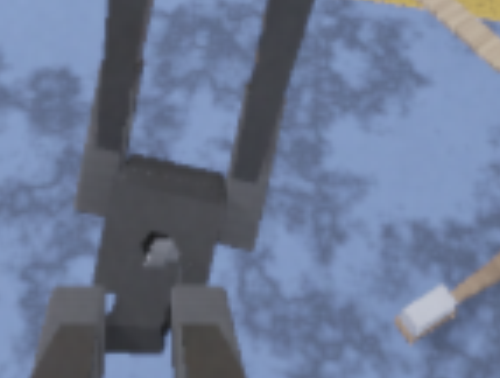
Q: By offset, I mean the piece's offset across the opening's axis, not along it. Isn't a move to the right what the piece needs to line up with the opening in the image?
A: No
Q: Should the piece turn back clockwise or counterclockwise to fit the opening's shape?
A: clockwise
